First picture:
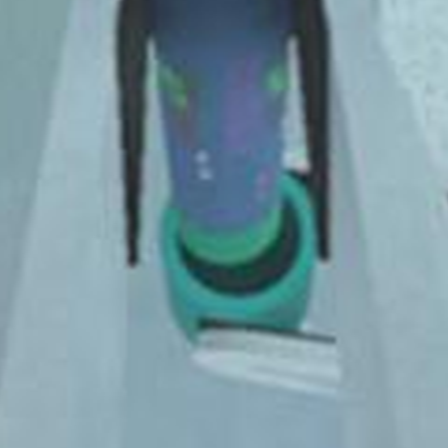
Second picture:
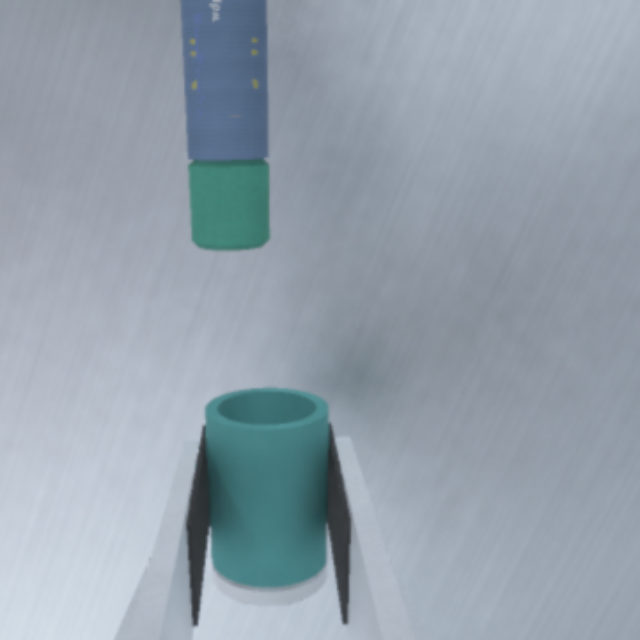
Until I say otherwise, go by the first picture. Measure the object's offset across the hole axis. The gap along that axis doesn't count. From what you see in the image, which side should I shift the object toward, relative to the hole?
The right
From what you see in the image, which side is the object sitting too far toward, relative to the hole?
The left
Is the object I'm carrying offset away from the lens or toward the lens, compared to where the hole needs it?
It's offset toward the lens.
